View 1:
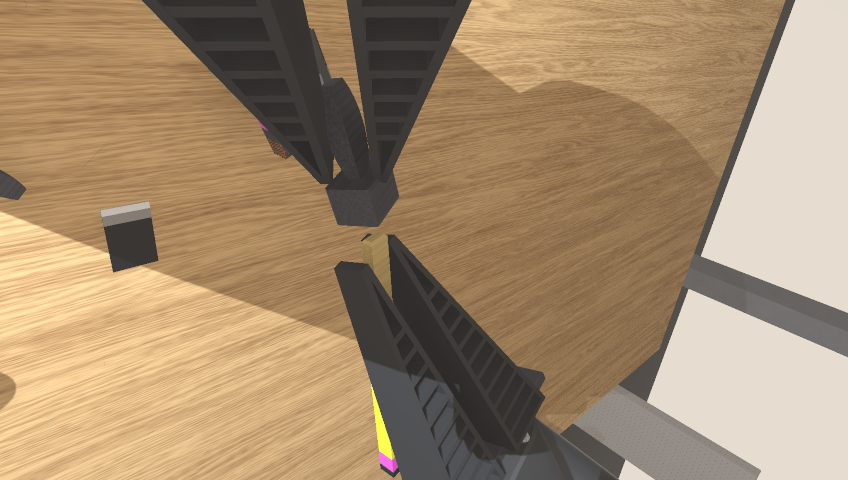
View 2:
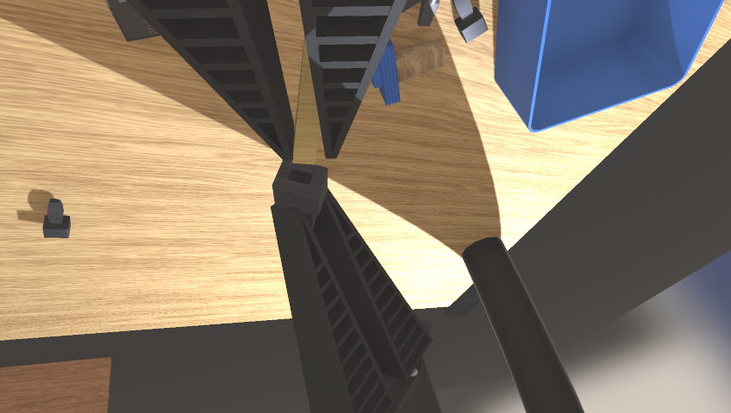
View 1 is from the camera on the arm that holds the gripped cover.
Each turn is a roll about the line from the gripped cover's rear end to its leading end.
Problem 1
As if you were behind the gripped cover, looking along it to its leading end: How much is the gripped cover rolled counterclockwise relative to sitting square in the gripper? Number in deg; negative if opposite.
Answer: -22

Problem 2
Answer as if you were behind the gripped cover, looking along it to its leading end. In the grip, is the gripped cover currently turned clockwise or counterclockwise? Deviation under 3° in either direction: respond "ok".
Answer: Clockwise

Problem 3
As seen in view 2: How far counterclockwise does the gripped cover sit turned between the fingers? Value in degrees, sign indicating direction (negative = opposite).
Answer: 22
